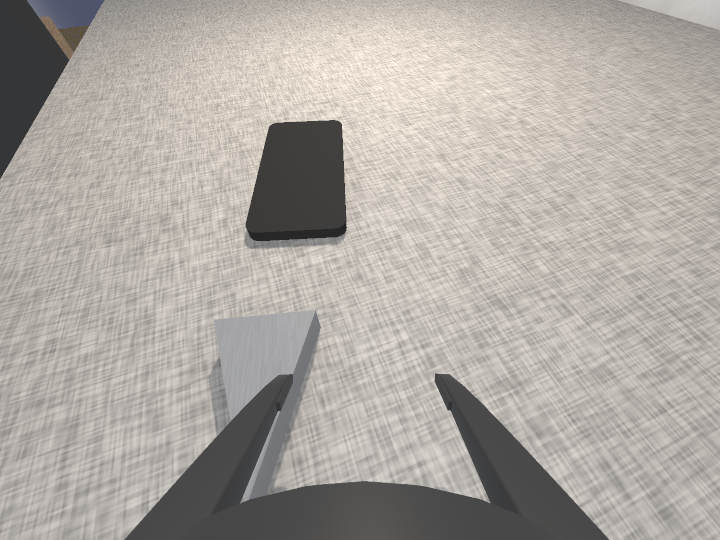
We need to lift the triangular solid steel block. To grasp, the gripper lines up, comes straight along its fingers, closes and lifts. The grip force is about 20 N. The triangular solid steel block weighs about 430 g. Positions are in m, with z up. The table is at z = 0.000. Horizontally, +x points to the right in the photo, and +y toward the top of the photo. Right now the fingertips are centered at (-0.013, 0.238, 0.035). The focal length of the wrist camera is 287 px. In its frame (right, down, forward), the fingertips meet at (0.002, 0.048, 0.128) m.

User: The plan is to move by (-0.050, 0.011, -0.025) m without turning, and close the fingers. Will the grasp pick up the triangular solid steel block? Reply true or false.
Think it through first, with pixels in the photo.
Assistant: Open fingertips: (213, 369) and (329, 369)
Their height above the table: 0.010 m
Way in: clear.
The fingers overlap it by 0.021 m from their tips.
Width at the pads: 0.038 m
Once gripped, the pads press on it about 20° from head-on.
Weight: about 430 g
Center of mass: (266, 371)
The pads can hold that.
Answer: true
